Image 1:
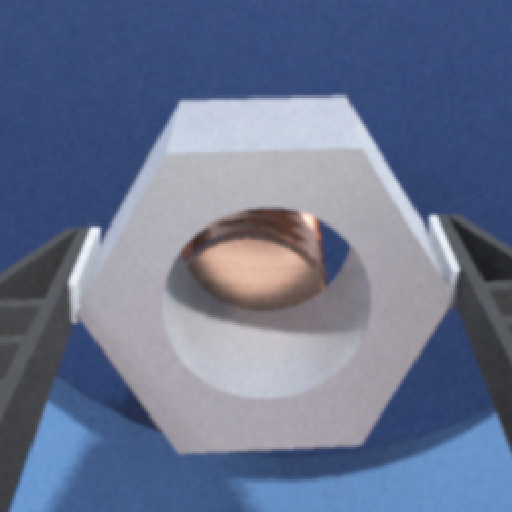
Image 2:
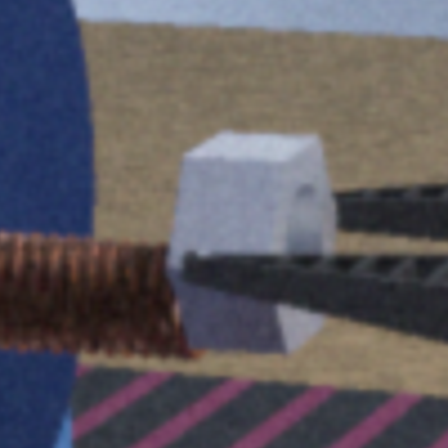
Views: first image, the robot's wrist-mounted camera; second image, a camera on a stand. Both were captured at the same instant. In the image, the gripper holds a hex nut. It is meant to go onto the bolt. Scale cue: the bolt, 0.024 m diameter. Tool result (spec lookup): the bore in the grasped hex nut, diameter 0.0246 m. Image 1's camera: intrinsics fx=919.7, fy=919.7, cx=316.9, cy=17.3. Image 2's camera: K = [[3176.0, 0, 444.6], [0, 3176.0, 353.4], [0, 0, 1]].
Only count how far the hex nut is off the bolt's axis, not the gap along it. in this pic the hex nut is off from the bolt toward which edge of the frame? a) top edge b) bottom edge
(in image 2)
a
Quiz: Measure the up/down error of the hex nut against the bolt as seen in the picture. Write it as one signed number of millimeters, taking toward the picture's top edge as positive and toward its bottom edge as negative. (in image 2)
+12.4 mm
